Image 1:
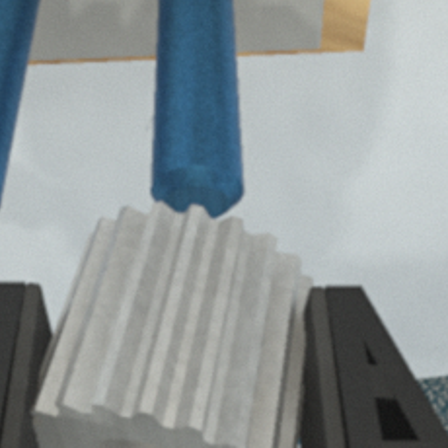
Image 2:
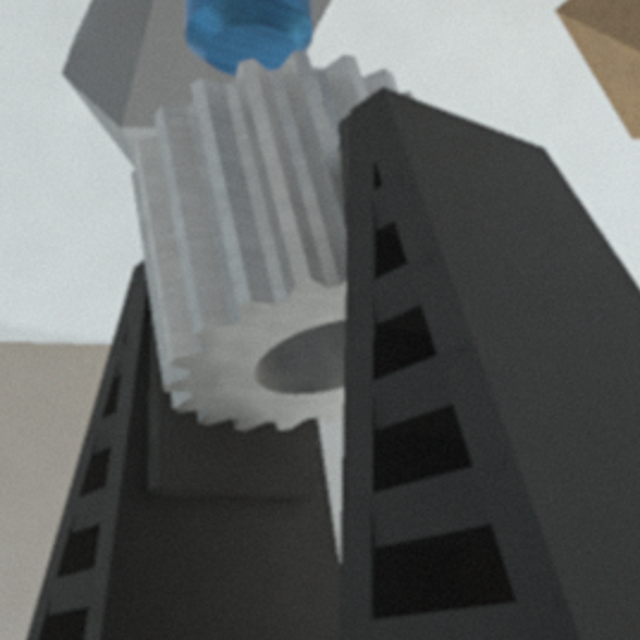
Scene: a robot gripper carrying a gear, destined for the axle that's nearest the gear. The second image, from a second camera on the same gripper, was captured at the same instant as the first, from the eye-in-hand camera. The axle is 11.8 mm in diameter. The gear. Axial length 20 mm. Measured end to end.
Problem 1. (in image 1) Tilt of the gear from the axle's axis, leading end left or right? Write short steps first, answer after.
Leading end at (198, 272)
10 mm back along its center line: (177, 360)
If it were straight, that would be at (199, 365)
The difference has a component of 21.3 px left
At about 9.71 px/mm, that's 21.3 / 9.71 = 2.2 mm
Its rear end leans asin(2.2 / 10) = 13° that way, so its leading end points right
Answer: Right
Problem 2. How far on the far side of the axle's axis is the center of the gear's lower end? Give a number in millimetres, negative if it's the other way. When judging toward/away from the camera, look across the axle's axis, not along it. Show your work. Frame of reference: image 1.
Image 1: leading end at (198, 272), axle at (197, 204)
Image 2: leading end at (279, 155), axle at (250, 52)
Let g be the gap along the axis, d the offset away from image 1's camera, and s the offset to the right in image 1
s ≈ 0.0 mm
In image 1 it looks 7.3 mm out along the axis: 0.86 g + 0.51 d = 7.3
In image 2 it looks 2.3 mm across the axis (right is positive): -0.85 d - 0.53 s = 2.3
Solving: g = 10.1 mm, d = -2.7 mm
Answer: -2.7
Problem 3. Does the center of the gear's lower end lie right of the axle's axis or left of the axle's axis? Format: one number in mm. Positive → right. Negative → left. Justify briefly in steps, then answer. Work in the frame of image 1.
Leading end at (198, 272), axle at (197, 204)
Gap along the axis ≈ 10.1 mm
Pushed straight on, it lands at (197, 192)
Its miss has a component of 0.4 px right
Scale that way ≈ 8.15 px/mm
Offset = 0.4 / 8.15 = 0.0 mm
Answer: 0.0
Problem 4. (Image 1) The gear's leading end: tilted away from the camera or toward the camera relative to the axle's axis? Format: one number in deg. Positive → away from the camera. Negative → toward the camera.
3
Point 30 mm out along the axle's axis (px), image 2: (260, 370)
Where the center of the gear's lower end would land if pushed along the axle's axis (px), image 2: (274, 60)
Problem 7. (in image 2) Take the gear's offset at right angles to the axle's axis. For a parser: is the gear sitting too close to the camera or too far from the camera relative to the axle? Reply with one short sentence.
It is too far from the camera.
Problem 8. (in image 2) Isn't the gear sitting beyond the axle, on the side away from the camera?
Yes
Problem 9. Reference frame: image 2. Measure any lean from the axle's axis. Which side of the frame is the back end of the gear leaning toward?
Right
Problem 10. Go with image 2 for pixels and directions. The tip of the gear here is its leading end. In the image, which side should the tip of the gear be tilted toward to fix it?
Right
